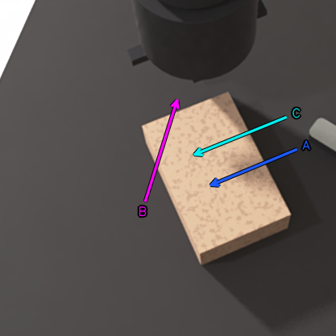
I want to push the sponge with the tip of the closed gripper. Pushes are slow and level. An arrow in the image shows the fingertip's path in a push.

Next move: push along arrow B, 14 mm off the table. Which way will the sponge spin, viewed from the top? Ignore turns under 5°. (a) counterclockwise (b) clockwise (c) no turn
b
